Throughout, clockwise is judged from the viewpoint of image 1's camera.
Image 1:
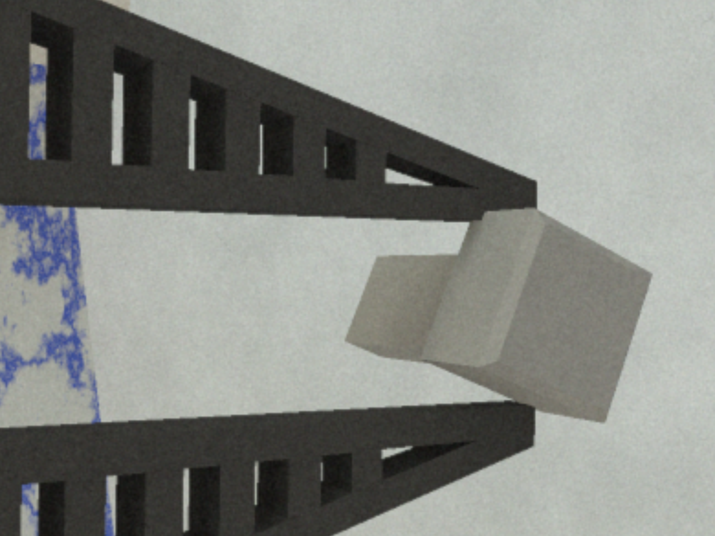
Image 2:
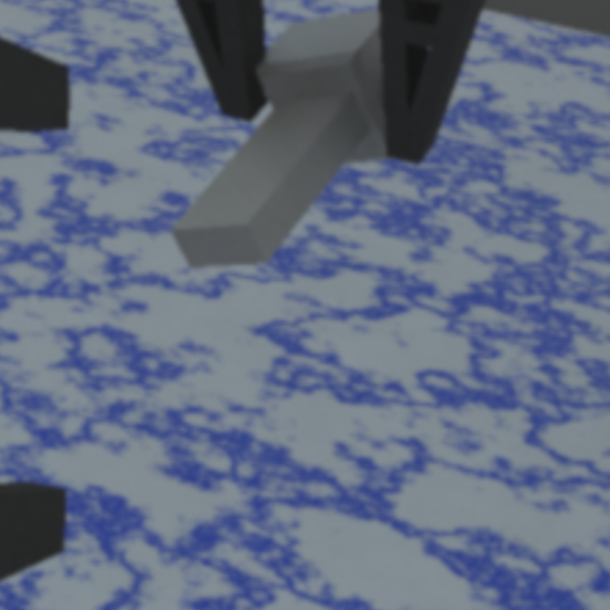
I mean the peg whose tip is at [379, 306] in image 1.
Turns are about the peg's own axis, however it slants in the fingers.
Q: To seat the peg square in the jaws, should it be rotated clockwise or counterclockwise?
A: counterclockwise

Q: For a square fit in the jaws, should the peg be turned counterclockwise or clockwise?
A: counterclockwise
